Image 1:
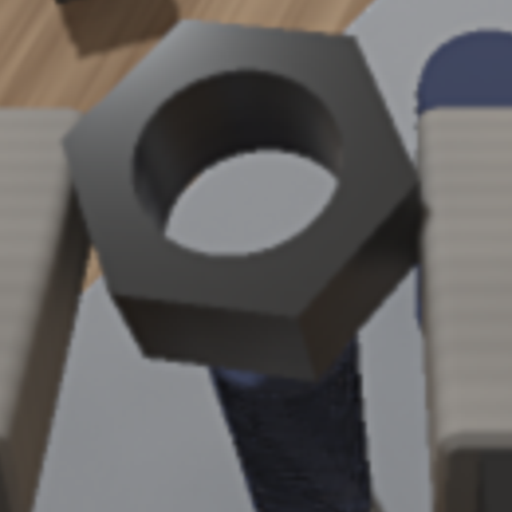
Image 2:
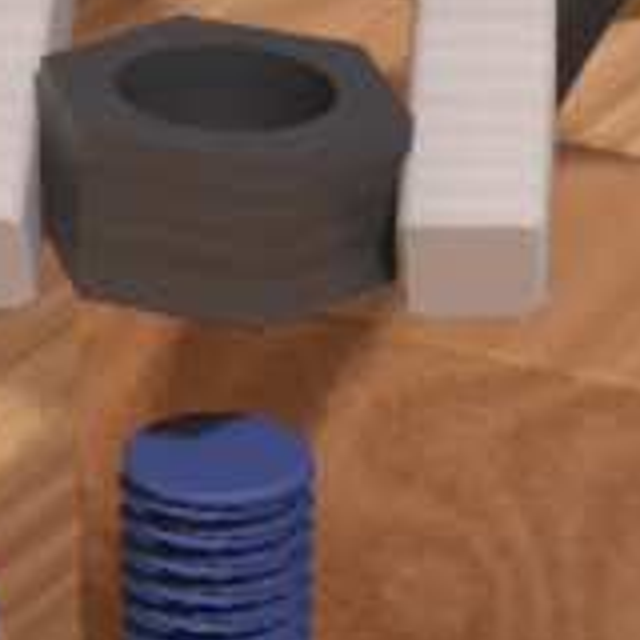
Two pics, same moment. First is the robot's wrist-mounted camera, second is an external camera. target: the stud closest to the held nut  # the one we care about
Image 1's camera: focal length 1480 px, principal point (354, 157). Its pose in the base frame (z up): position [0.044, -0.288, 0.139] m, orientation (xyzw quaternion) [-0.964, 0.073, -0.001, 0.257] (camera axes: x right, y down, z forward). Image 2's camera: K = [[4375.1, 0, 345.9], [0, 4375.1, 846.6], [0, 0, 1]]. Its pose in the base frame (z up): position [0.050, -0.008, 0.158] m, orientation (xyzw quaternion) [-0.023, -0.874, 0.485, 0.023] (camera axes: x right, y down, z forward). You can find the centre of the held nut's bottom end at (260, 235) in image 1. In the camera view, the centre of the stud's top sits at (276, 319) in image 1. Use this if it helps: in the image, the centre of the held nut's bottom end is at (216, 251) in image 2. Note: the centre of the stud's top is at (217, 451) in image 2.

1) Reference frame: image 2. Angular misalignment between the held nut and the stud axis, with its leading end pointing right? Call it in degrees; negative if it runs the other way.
-2.9
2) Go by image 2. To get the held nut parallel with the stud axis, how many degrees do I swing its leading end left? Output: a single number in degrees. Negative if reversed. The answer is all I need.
-2.9
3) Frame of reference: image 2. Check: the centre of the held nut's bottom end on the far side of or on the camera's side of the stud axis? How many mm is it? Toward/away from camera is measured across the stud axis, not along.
0.3 mm to the camera's side
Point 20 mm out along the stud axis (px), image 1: (250, 189)
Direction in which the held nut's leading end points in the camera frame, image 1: [0.09, 0.50, 0.86]
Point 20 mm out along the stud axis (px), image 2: (217, 139)
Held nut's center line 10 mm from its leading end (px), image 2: (226, 91)
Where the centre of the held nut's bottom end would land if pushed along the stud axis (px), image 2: (216, 453)
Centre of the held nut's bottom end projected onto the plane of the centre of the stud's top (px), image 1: (277, 315)
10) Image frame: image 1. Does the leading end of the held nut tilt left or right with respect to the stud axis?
Right
